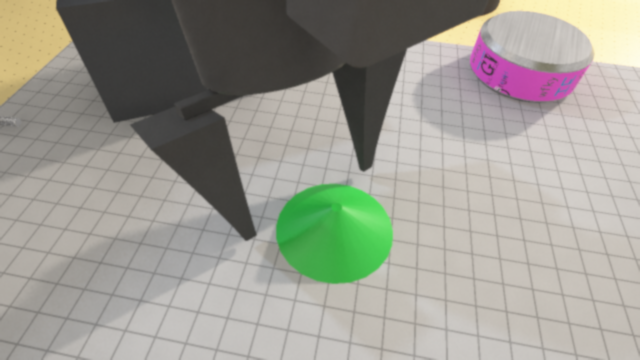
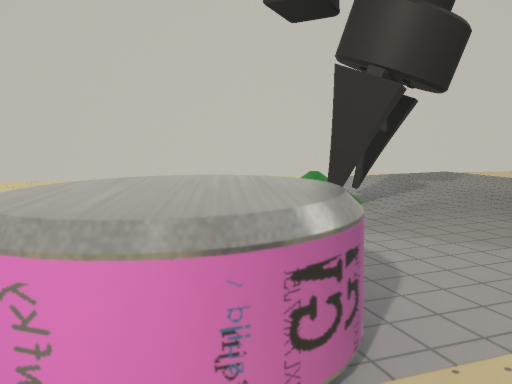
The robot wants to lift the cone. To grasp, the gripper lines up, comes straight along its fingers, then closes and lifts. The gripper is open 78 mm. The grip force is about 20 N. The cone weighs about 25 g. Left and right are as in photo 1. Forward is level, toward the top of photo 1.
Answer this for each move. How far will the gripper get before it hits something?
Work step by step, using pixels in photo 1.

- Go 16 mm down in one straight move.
Path of the gripper's tip: (312, 200) to (311, 216)
Height above the table: 6 mm to -11 mm
After 6 mm, a finger hits the table at (254, 237).
Answer: About 6 mm
